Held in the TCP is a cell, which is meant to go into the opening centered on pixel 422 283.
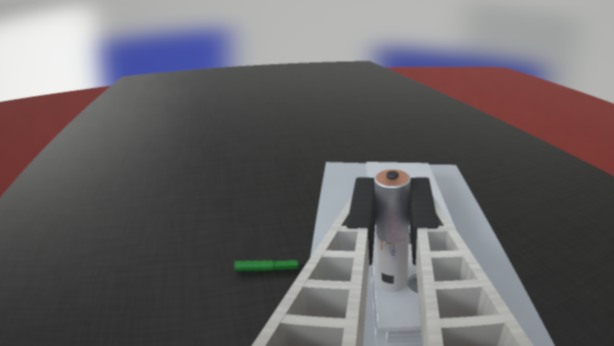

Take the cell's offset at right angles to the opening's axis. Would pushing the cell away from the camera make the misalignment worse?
No
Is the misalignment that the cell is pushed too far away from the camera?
No
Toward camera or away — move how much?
1.8 mm away from the camera.
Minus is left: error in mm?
-10.8 mm
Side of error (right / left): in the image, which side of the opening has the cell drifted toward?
Left
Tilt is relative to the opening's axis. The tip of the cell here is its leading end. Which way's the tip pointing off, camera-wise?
Away from the camera.
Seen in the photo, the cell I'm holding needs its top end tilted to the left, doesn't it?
No
